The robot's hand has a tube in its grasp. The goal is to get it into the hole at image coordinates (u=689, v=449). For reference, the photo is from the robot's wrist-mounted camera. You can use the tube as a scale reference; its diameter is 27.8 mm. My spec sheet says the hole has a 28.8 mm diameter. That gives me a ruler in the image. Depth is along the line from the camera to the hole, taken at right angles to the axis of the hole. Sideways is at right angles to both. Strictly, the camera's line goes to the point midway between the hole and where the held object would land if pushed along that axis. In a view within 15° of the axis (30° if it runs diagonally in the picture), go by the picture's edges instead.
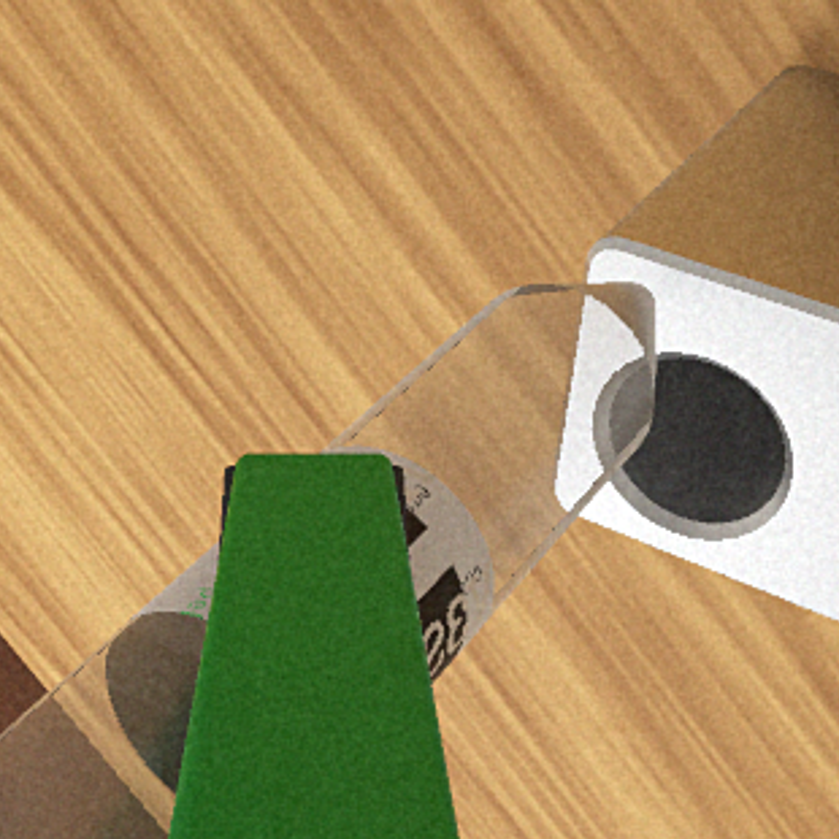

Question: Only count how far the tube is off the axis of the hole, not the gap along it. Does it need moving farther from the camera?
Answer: Yes.
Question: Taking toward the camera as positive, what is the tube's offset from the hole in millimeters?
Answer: 17.4 mm
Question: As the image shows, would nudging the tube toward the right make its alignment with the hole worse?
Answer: No
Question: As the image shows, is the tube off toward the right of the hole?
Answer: No
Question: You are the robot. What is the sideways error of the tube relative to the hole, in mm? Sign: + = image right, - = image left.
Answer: -20.5 mm
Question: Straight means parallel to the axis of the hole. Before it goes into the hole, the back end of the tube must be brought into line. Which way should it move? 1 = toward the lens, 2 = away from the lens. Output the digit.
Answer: 2
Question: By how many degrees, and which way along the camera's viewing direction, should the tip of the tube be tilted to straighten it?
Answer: 2.2° toward the camera
